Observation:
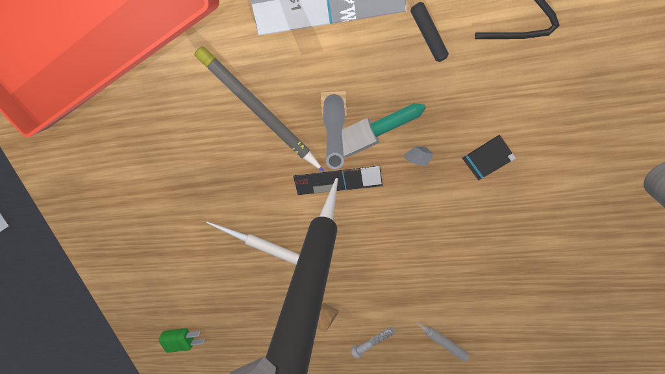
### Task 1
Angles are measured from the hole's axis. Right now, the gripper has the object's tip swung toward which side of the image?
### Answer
Right
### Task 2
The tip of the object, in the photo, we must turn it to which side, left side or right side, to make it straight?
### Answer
left
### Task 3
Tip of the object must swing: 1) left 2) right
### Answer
1
